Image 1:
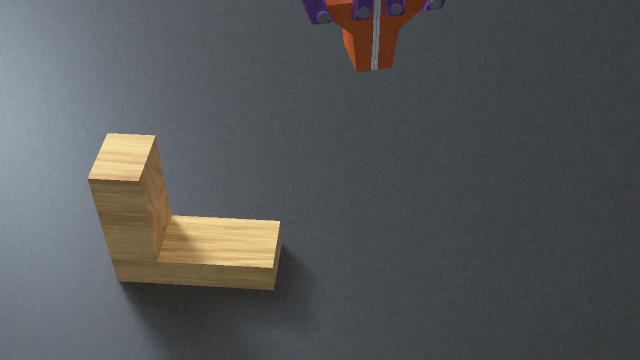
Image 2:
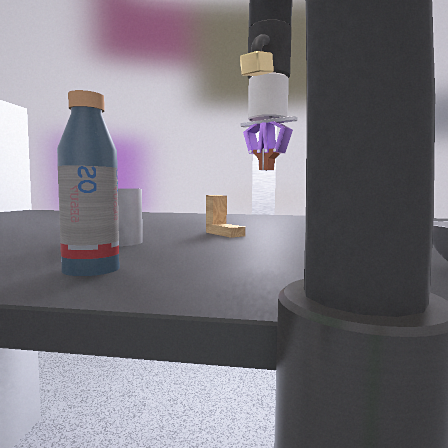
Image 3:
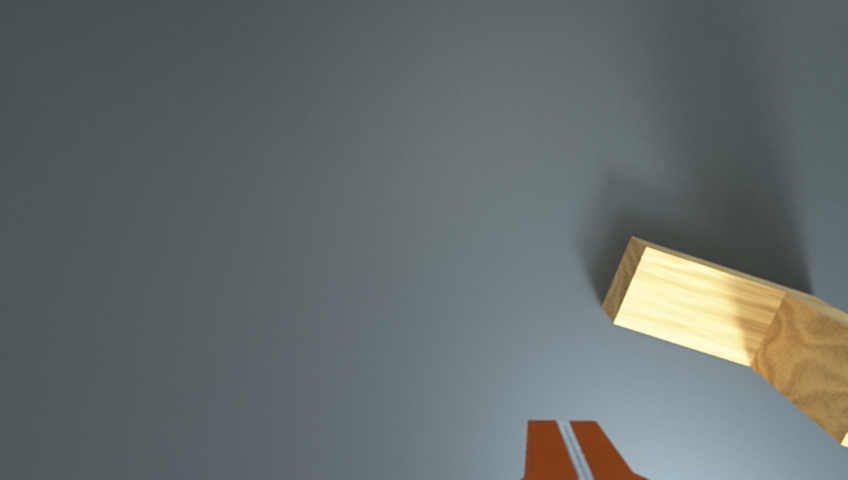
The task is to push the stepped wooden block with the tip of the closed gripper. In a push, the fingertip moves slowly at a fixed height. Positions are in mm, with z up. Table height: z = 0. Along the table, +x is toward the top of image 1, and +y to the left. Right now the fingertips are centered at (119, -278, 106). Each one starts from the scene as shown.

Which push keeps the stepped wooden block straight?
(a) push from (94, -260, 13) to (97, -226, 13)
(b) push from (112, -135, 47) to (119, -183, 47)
(a)
